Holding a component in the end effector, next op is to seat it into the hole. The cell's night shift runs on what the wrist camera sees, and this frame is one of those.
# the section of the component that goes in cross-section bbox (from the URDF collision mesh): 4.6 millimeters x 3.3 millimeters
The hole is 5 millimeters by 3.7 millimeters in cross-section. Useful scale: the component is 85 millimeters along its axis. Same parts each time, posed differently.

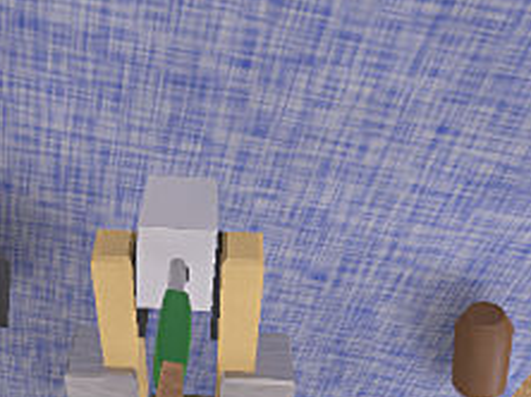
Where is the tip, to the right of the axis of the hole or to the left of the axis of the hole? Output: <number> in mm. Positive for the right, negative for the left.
-1
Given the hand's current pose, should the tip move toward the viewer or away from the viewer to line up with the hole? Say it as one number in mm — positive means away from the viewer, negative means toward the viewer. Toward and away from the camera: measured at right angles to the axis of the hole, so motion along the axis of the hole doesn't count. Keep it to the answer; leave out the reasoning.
+3
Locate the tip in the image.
[177, 267]

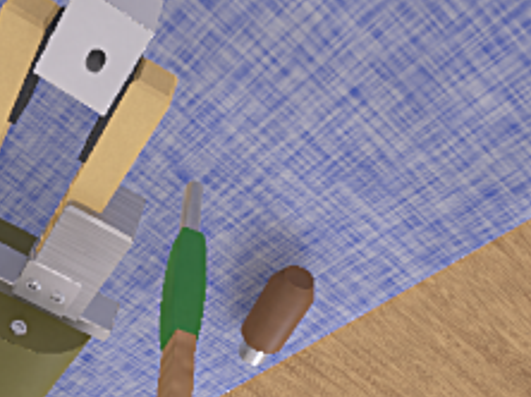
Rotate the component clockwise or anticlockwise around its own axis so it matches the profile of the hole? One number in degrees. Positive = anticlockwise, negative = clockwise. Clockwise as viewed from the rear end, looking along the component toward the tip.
-10
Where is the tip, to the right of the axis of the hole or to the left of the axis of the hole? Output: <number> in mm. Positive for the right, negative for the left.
+25
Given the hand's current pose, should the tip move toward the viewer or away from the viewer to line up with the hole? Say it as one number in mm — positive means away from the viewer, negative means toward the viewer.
-14
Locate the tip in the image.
[193, 189]
